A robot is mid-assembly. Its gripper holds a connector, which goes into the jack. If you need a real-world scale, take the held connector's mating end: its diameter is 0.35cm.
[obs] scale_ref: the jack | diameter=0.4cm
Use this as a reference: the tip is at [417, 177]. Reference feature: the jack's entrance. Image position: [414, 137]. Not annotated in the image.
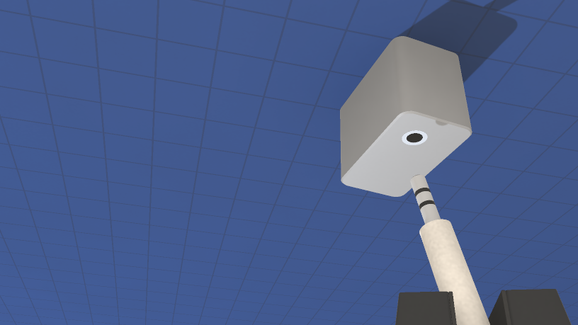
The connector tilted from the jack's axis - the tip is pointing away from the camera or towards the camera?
Away
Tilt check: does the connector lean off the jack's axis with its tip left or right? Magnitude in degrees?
11° left
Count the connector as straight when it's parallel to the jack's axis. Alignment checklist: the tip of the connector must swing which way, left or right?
right
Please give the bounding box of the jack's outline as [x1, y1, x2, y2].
[406, 132, 422, 142]
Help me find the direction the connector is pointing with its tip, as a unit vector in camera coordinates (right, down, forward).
[-0.15, -0.74, 0.65]
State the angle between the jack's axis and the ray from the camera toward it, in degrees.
54
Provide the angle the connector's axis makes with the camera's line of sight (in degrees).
55
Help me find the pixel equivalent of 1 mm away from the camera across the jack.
2.4
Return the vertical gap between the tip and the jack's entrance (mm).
11.9
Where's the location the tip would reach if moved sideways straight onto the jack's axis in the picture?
[419, 179]
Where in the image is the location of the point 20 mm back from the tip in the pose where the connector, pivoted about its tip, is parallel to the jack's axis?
[425, 258]
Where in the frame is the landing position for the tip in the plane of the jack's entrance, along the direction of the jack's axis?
[412, 136]
